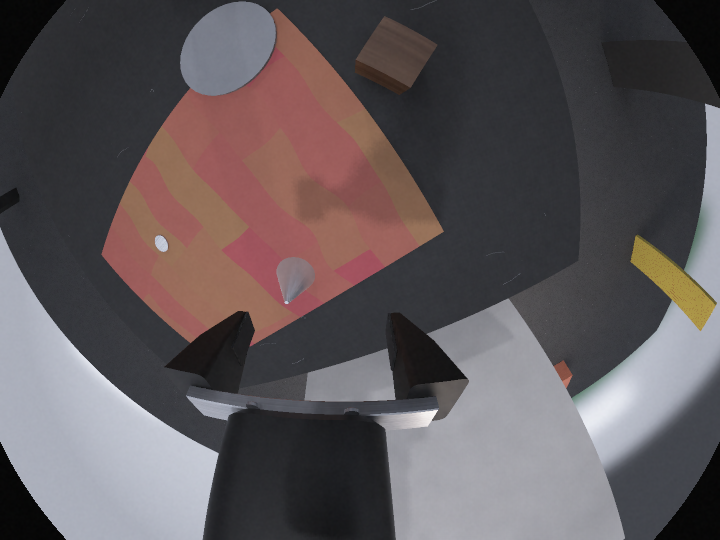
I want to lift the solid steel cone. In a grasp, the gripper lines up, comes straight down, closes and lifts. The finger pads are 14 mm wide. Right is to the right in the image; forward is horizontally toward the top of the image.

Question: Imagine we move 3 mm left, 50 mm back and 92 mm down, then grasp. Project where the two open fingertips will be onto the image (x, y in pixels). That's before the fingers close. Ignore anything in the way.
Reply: (292, 291) and (367, 291)

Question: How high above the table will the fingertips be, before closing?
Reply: 29 mm

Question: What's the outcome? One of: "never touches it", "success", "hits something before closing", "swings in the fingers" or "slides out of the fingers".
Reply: hits something before closing
